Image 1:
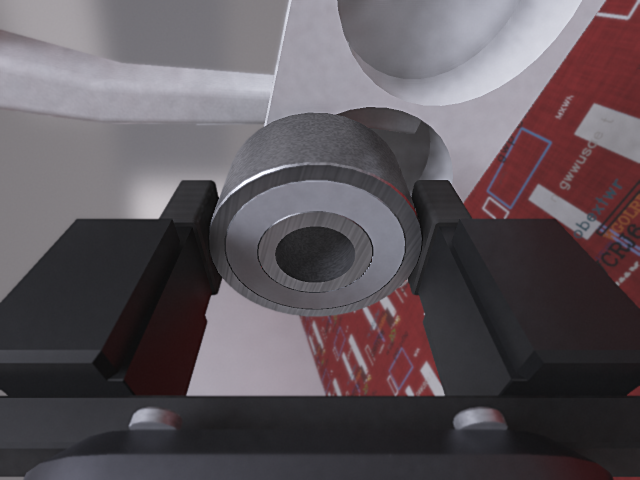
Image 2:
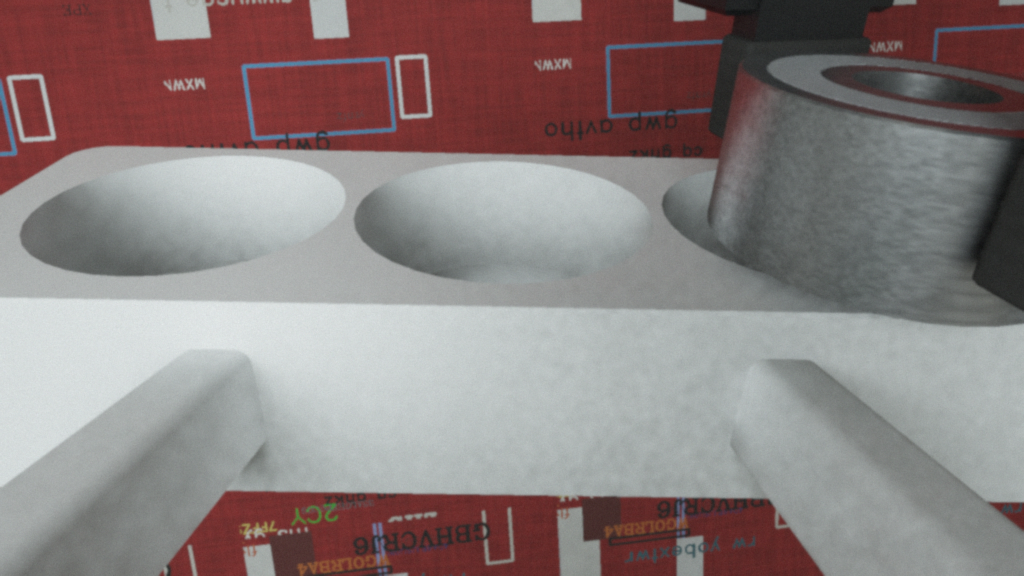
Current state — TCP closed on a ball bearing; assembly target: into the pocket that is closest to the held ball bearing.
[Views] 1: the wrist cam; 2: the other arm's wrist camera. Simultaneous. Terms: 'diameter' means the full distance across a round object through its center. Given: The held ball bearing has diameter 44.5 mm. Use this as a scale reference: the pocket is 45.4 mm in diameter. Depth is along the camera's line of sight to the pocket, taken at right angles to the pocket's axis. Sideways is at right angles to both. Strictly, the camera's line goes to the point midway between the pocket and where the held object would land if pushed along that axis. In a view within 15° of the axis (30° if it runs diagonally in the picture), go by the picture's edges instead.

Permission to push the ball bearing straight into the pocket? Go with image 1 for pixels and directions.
No. Tilt the ball bearing's tail end 2° toward the viewer, pivoting on its leading end. Move the ball bearing 12.7 mm to the right and 2.3 mm away from the viewer. Then guide it straight in.
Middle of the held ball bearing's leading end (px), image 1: (314, 198)
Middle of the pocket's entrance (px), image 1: (363, 194)
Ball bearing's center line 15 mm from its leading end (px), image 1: (315, 237)
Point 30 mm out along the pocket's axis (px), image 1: (382, 278)
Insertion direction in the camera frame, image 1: [0.00, -0.65, 0.76]
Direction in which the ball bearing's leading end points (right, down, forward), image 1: [0.00, -0.68, 0.74]
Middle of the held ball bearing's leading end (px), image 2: (871, 240)
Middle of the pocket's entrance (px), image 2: (810, 217)
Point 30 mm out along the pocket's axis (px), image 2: (862, 11)
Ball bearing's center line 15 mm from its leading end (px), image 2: (908, 134)
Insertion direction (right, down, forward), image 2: [-0.02, 0.87, 0.50]
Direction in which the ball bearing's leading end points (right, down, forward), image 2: [-0.06, 0.87, 0.49]
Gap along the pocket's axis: 2.2 mm
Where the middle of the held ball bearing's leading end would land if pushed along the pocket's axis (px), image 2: (866, 254)
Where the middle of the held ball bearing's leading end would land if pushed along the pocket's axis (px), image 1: (314, 193)
